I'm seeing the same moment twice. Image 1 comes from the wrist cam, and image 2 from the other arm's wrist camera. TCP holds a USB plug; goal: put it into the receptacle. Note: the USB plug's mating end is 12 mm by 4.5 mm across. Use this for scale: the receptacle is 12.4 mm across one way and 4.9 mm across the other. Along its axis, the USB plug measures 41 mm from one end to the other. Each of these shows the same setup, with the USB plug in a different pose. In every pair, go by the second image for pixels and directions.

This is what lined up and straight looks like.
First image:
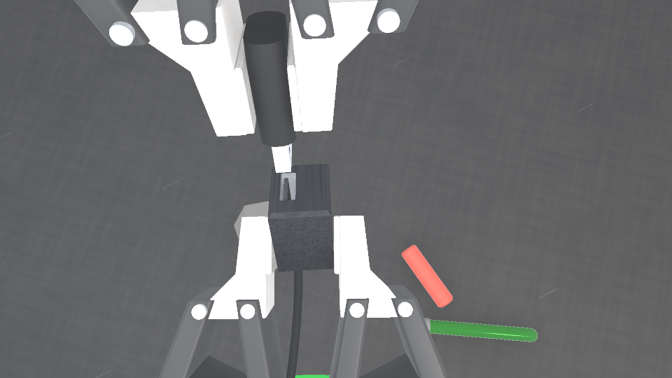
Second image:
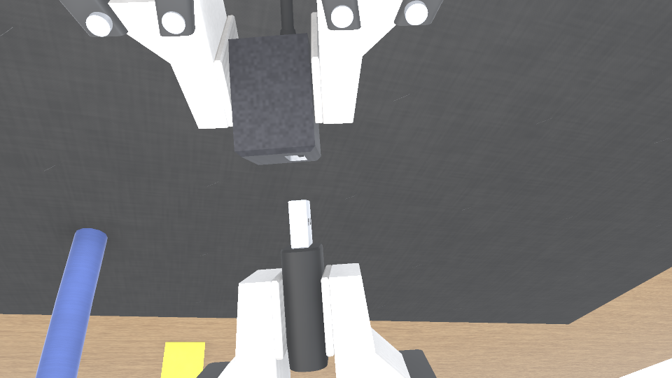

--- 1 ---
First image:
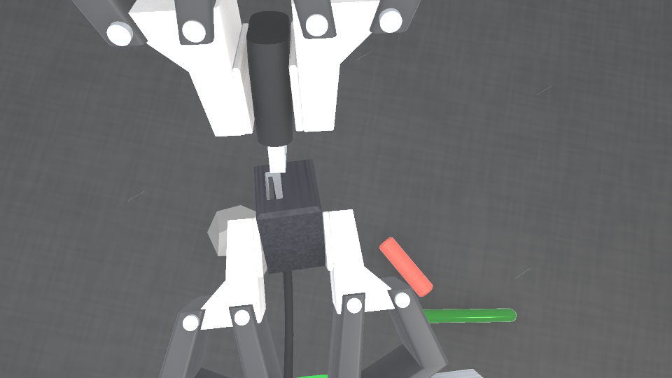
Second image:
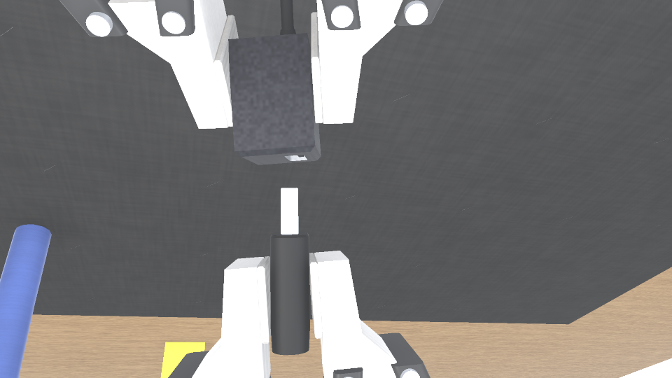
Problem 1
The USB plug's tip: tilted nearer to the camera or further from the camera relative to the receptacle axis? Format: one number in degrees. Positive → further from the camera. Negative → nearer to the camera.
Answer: 0
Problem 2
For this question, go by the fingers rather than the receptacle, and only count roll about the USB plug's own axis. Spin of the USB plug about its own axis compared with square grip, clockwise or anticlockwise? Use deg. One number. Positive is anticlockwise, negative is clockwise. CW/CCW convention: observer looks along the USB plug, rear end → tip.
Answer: 0
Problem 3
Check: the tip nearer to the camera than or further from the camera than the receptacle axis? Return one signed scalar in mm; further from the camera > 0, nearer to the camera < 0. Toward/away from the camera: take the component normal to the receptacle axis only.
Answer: +2.7
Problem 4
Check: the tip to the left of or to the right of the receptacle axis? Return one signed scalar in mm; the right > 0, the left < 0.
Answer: -2.3
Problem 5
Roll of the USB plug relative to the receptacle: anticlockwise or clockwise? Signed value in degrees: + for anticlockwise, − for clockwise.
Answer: -6
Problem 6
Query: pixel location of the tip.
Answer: (289, 188)
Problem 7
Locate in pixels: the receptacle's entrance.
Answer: (296, 158)
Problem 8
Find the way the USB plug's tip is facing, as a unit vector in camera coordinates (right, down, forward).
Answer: [-0.01, -1.00, 0.04]

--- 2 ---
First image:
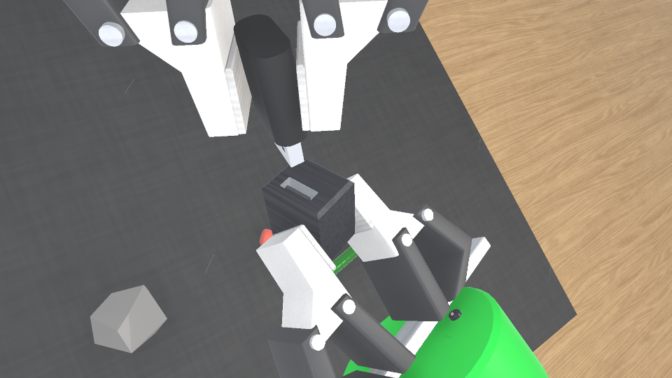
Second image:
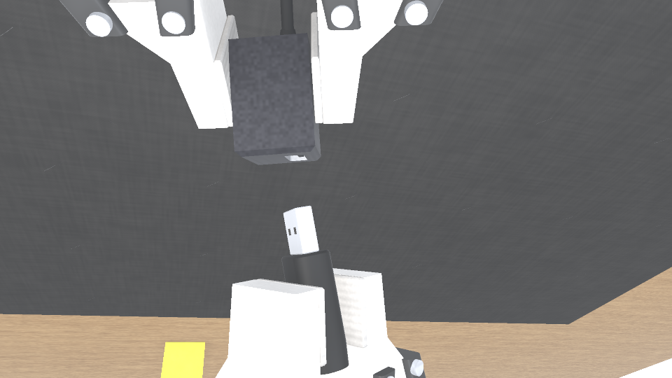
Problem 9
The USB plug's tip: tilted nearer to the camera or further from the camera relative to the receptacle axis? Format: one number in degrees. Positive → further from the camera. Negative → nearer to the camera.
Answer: +3
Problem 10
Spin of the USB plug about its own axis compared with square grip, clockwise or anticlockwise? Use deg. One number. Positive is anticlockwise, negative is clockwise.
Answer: +27
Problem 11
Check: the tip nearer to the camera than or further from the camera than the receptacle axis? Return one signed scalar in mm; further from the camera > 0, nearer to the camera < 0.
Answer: +3.3
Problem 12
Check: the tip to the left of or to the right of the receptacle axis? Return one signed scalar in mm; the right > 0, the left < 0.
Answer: -0.9
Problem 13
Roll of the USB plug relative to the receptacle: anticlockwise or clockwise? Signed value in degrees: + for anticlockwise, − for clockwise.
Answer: -24
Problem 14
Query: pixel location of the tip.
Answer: (296, 209)
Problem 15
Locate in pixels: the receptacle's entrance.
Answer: (296, 158)
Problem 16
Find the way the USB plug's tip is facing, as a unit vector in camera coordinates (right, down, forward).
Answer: [-0.18, -0.98, 0.09]

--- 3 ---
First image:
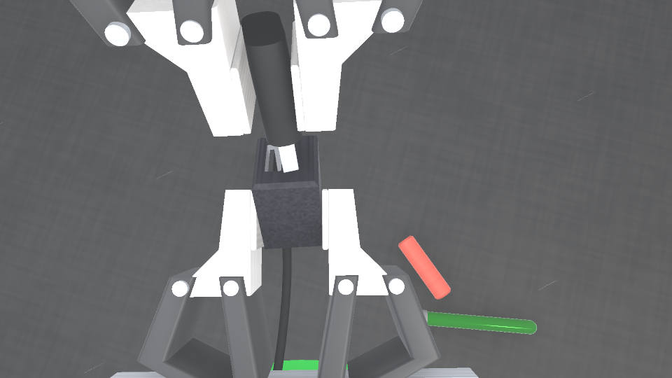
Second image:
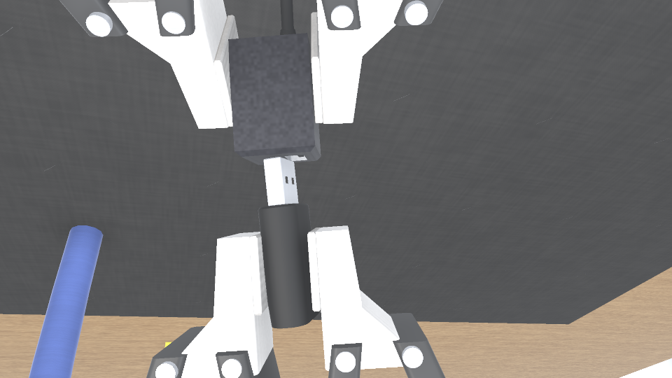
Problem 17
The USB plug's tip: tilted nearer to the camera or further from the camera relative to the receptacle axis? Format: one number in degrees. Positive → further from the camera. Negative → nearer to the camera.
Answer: +1
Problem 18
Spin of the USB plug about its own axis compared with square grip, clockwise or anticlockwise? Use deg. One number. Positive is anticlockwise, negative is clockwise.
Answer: +10
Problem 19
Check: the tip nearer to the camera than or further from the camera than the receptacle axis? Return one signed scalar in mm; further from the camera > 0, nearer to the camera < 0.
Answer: -0.6
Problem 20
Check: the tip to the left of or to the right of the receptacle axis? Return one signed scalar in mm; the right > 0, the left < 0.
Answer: -4.5
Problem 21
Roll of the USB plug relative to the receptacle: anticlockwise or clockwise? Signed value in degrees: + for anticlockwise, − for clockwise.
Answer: +10
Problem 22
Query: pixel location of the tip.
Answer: (279, 160)
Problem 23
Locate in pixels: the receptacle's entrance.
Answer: (296, 158)
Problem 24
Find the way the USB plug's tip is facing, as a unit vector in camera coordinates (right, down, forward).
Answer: [-0.11, -0.99, 0.06]
